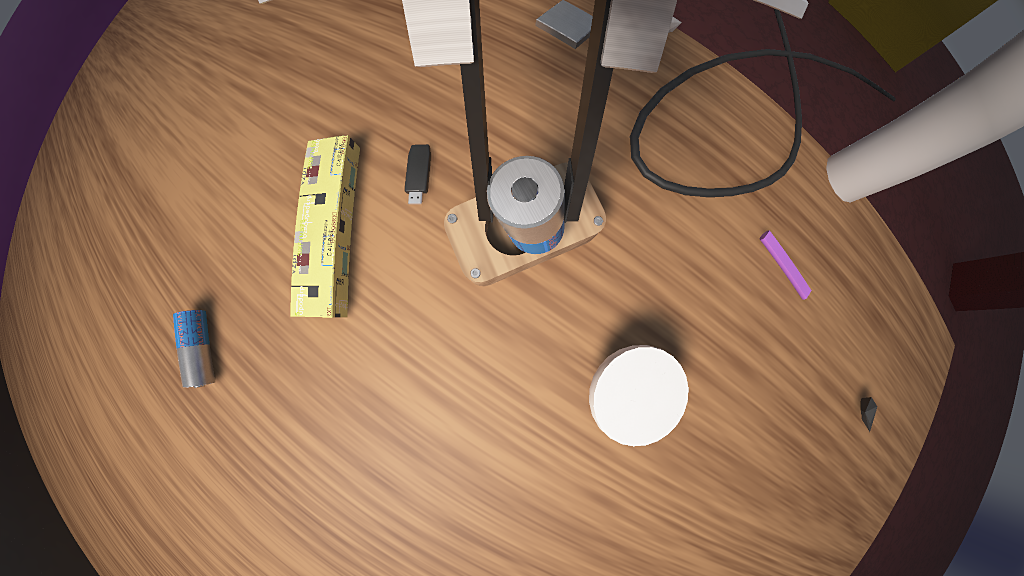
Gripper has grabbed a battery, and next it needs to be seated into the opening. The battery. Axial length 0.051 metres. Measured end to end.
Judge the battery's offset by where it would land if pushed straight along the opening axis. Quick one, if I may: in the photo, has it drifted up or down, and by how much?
Down, 1.9 mm

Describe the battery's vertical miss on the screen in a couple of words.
Too far down

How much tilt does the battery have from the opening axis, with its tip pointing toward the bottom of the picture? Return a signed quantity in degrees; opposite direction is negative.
0.2
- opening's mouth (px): (513, 227)
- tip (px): (536, 226)
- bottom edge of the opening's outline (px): (513, 255)
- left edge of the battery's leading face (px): (508, 227)
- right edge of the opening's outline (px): (541, 227)
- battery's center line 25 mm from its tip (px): (531, 211)
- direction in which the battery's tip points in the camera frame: [0.14, 0.07, 0.99]
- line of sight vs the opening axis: 13.8°

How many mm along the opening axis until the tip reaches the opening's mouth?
Unclear from nearly end-on: roughly 0 to 14 mm. A side view would settle it.
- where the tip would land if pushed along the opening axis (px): (535, 231)
